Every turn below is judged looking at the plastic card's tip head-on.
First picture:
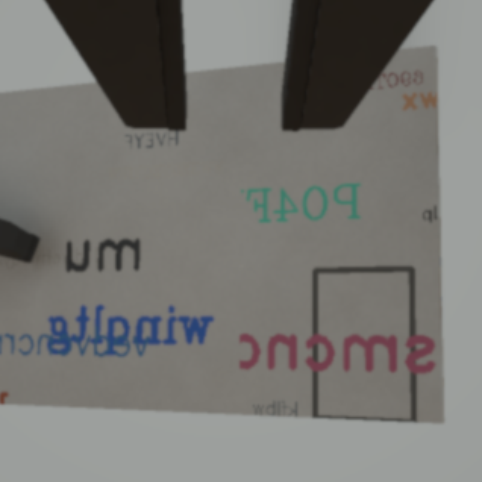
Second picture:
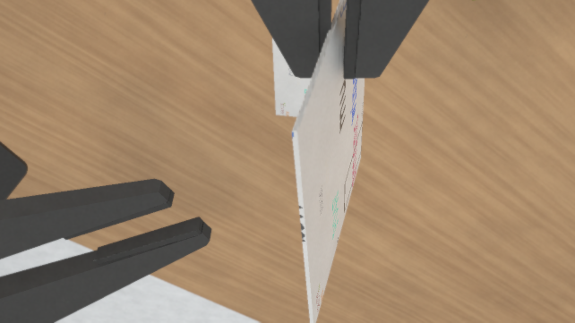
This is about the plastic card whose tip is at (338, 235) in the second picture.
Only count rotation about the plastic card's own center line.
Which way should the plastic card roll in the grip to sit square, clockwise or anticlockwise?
Clockwise

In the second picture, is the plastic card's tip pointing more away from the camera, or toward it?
Away
